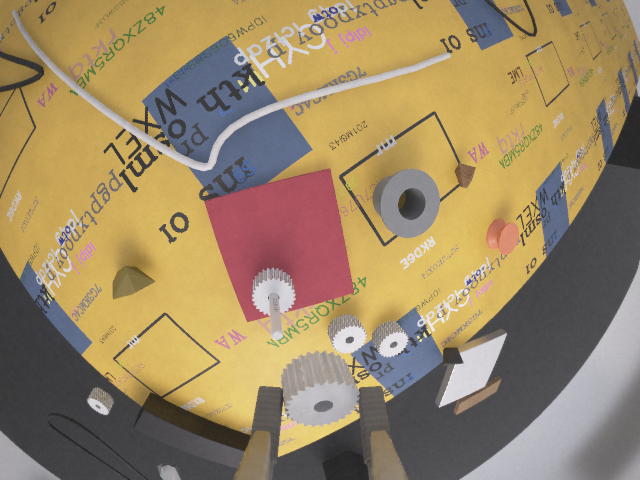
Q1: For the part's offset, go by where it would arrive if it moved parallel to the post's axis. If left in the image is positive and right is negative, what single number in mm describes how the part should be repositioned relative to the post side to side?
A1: +13.3 mm
